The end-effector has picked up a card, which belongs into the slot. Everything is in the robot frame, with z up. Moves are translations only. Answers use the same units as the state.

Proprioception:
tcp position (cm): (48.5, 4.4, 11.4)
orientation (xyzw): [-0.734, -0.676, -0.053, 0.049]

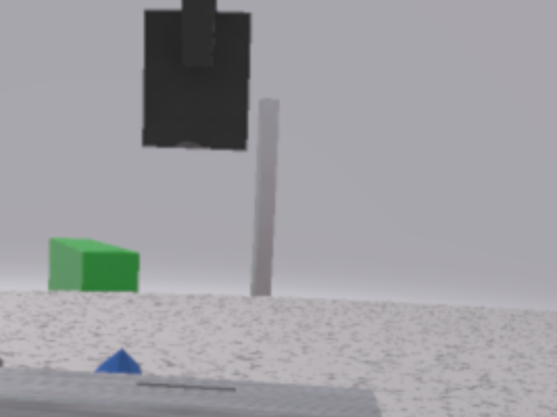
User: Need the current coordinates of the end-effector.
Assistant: (48.5, 4.4, 11.4)
